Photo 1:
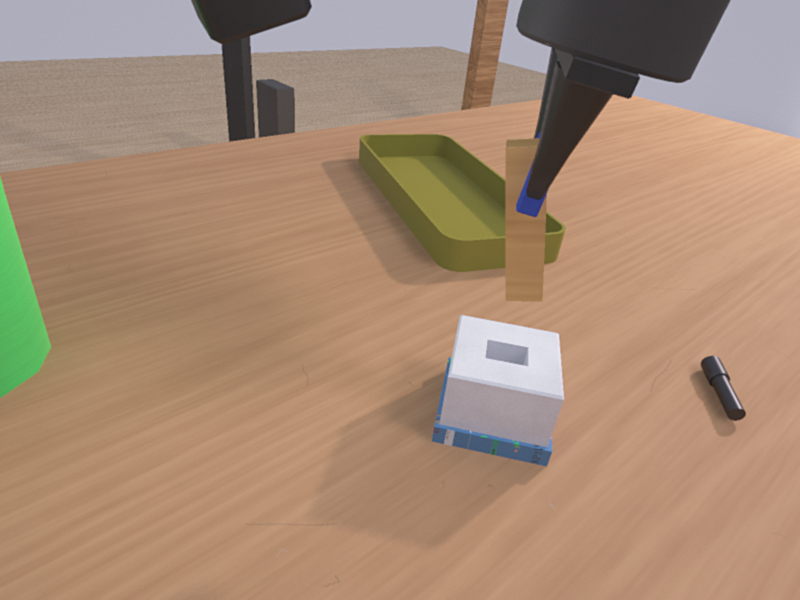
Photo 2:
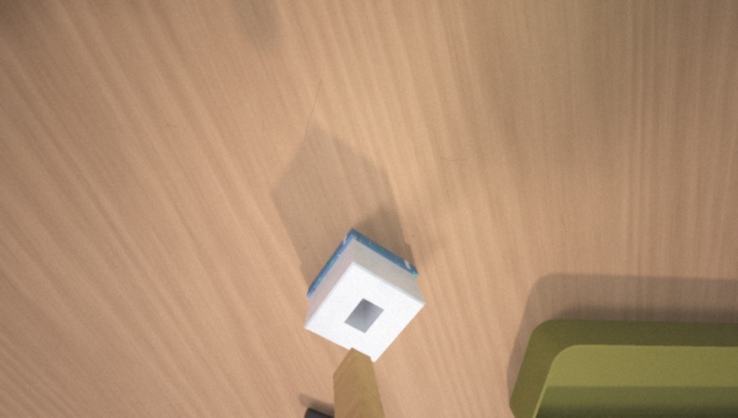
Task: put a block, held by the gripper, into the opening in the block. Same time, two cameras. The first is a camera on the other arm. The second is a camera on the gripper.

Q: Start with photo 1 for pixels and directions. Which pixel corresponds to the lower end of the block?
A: x=524, y=295
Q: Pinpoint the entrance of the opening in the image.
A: x=507, y=352
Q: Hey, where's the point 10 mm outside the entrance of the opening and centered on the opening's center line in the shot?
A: x=511, y=335
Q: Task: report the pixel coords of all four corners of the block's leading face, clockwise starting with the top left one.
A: x=506, y=288, x=542, y=289, x=542, y=301, x=505, y=301
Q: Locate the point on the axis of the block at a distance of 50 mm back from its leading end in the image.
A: x=526, y=181
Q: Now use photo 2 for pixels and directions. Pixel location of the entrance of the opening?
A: x=364, y=316
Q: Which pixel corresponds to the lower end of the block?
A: x=351, y=365
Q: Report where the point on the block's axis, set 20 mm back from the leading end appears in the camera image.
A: x=356, y=402
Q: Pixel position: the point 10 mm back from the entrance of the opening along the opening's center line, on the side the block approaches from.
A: x=364, y=328
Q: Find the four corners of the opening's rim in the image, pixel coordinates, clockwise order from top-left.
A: x=363, y=297, x=384, y=309, x=364, y=333, x=343, y=322
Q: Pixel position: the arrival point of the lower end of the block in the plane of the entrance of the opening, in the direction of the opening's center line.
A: x=351, y=309
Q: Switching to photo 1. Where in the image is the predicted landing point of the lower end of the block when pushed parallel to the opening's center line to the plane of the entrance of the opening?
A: x=506, y=363
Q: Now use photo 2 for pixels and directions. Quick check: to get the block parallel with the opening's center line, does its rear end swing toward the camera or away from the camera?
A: away
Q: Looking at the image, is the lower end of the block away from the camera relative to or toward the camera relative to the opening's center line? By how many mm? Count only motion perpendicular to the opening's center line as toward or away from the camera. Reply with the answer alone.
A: toward, 5 mm
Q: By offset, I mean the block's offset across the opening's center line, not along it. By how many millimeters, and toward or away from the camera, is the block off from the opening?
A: 5 mm toward the camera.
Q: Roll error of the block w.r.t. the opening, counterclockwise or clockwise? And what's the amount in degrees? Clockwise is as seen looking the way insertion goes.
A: 0°
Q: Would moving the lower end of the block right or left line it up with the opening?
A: right
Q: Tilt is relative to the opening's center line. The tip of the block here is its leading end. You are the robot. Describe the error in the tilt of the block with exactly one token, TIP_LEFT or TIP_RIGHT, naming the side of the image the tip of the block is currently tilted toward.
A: TIP_LEFT
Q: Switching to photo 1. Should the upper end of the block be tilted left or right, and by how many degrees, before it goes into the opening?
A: Right, 11 degrees
